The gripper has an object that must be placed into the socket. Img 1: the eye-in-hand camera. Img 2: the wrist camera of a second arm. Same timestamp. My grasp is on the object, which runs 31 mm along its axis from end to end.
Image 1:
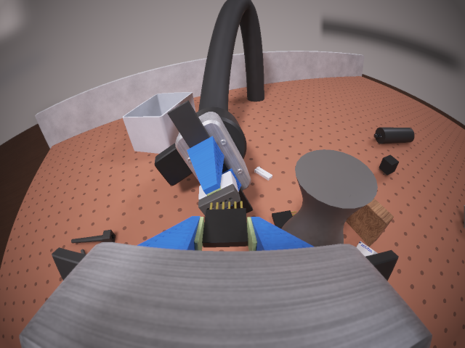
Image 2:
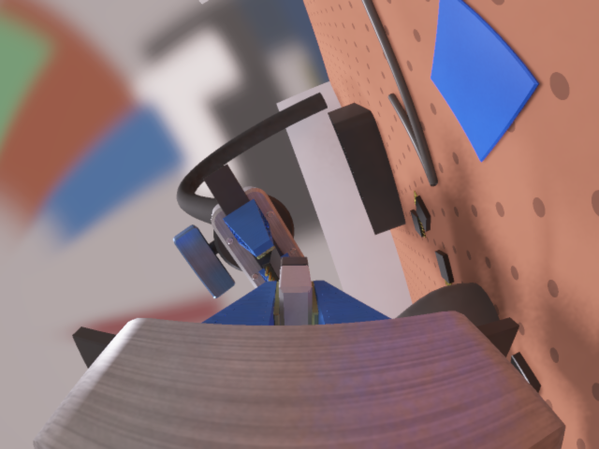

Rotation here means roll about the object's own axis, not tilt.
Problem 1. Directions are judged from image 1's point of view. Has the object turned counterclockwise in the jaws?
yes
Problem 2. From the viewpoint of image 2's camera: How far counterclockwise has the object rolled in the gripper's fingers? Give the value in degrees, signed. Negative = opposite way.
-5
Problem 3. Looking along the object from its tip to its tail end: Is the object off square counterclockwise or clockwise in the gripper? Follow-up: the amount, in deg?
clockwise, 5°
